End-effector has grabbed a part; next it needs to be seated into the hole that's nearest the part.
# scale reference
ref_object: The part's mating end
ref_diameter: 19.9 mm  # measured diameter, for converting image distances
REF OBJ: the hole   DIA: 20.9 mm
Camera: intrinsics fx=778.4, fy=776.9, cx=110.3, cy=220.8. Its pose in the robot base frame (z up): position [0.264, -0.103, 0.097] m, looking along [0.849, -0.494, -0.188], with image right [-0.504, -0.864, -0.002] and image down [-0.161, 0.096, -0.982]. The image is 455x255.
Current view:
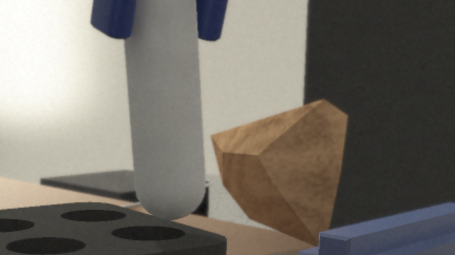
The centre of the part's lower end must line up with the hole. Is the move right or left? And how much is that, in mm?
7 mm left
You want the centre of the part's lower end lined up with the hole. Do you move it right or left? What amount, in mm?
7 mm left
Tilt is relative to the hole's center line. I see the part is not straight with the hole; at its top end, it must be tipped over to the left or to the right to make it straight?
It must be tipped to the right.
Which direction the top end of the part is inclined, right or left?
It is inclined to the left.
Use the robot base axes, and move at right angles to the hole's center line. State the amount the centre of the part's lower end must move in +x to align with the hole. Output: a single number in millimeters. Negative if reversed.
1
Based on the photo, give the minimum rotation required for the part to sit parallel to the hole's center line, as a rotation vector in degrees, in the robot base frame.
[5, 0, 0]
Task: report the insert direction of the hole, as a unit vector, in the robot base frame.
[0.00, 0.00, -1.00]
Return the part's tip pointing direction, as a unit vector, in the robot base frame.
[-0.01, -0.09, -1.00]
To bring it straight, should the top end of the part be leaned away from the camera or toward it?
Lean it 2 degrees away from the camera.
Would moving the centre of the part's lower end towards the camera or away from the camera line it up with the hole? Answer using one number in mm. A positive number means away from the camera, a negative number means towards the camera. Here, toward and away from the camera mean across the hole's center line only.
-3
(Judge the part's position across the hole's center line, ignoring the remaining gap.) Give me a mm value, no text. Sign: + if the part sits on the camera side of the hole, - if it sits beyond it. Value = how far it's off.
-3
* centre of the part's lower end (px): (172,218)
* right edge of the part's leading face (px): (179,218)
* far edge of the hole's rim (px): (148,225)
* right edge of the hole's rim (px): (185,233)
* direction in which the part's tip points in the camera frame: [0.08, 0.97, 0.22]
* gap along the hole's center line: 4 mm
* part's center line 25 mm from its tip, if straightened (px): (173,129)
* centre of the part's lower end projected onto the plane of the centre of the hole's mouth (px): (172,231)
